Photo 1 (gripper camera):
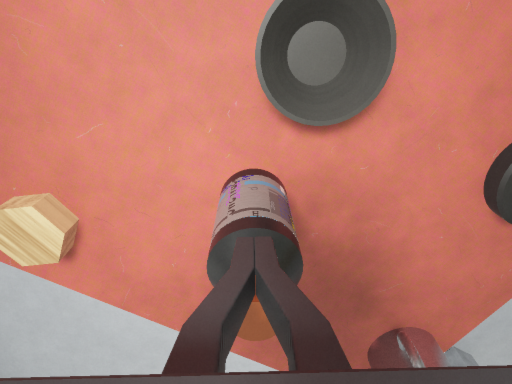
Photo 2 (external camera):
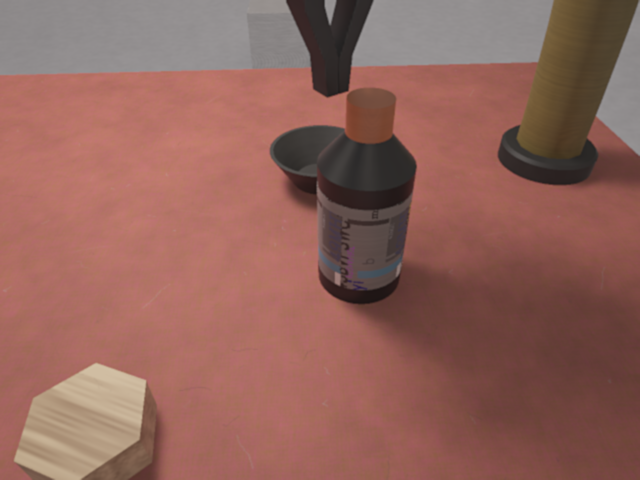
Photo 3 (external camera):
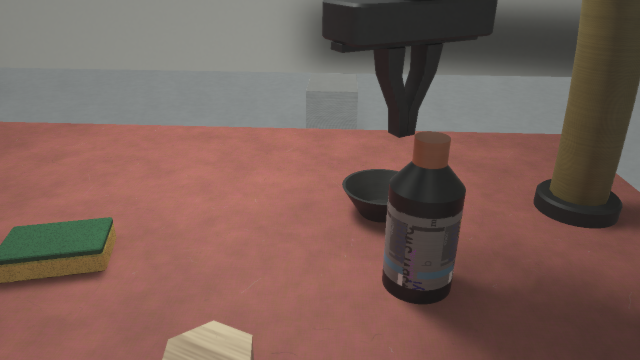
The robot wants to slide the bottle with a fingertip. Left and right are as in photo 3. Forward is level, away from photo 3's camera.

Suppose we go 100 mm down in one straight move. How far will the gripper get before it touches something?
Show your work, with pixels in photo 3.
Path of the gripper's tip: (401, 133) to (392, 233)
Height above the table: 131 mm to 31 mm
After 33 mm, a finger hits the bottle at (406, 171).
Answer: About 33 mm
